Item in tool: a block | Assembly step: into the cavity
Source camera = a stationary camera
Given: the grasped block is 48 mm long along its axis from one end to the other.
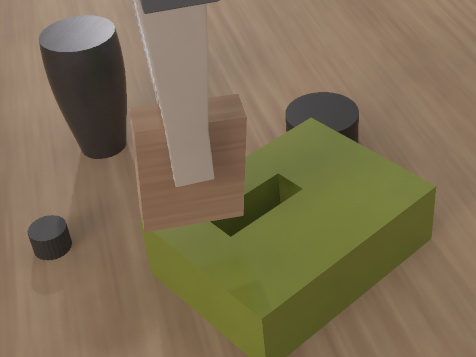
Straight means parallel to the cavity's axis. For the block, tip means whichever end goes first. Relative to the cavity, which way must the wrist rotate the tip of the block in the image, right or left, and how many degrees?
Right, 5.3 degrees

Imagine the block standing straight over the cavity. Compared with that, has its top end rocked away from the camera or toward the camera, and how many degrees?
Toward the camera, 6.8 degrees.

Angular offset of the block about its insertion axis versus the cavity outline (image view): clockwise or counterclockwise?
clockwise

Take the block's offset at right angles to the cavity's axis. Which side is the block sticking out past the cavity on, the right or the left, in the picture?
left

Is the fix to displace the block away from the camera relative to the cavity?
Yes
